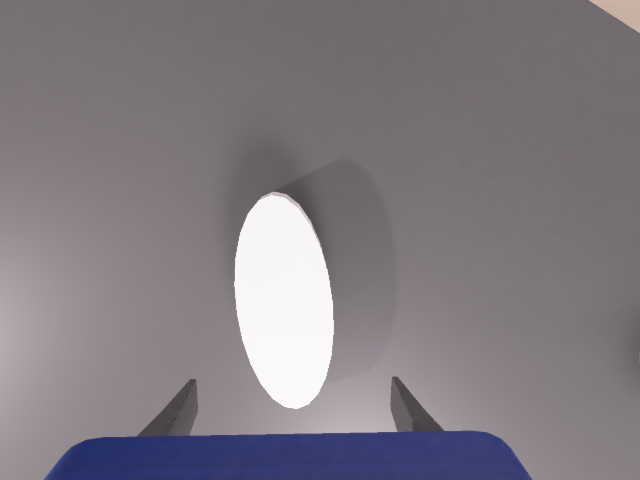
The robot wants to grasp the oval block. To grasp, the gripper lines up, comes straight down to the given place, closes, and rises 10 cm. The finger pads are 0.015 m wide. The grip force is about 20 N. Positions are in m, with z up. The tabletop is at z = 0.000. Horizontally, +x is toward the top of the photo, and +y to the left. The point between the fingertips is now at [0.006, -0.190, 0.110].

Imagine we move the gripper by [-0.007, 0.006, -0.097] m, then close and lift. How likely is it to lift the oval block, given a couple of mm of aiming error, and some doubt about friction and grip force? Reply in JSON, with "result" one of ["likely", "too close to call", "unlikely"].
{"result": "likely"}

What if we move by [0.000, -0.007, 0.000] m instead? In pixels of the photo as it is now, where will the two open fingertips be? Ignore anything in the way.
[215, 394] and [408, 391]

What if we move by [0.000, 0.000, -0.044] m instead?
[218, 344] and [373, 342]
